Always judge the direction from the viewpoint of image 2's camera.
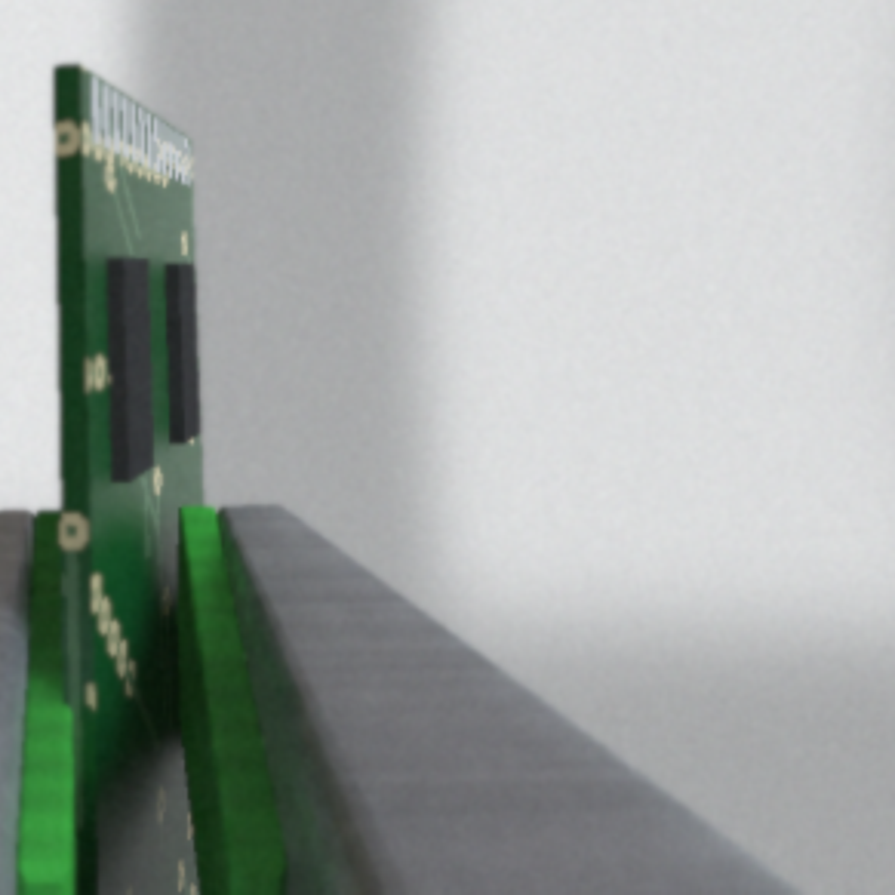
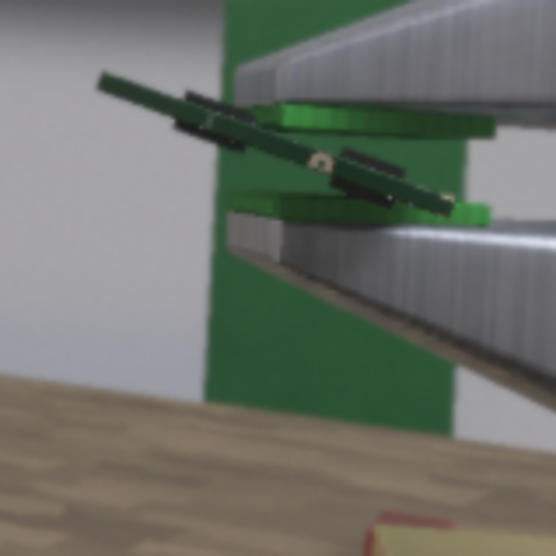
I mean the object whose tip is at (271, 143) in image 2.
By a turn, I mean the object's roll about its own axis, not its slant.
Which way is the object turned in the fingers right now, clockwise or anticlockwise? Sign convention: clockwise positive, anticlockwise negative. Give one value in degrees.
17
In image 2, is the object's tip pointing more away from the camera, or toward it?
toward
